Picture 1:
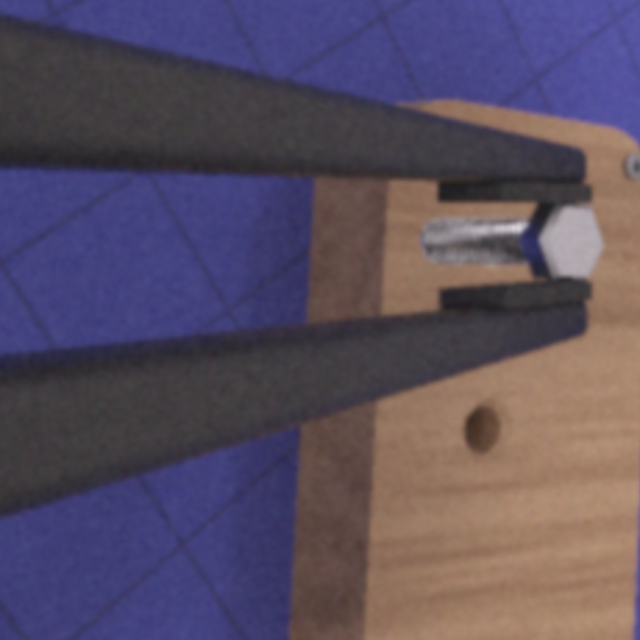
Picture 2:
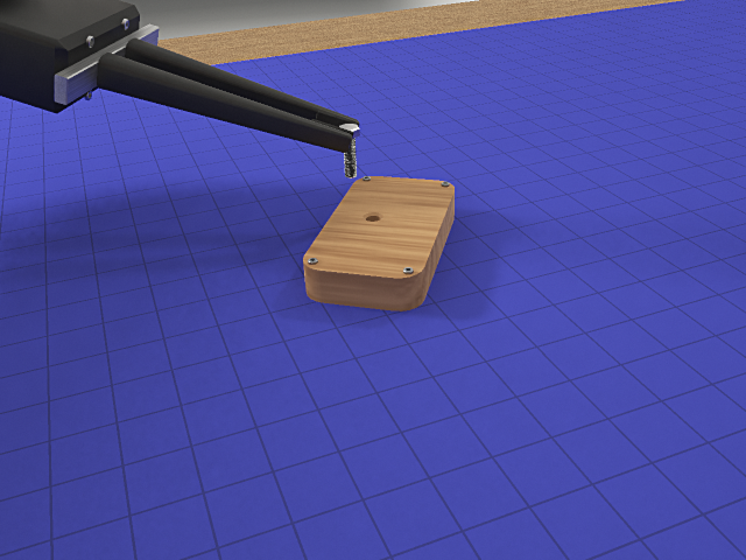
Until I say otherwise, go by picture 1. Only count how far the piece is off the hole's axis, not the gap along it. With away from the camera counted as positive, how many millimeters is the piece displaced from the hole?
-18.3 mm
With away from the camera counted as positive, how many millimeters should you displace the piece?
18.3 mm
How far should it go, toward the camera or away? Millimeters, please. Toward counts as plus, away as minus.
-18.3 mm
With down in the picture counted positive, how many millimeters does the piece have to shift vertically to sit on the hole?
24.9 mm
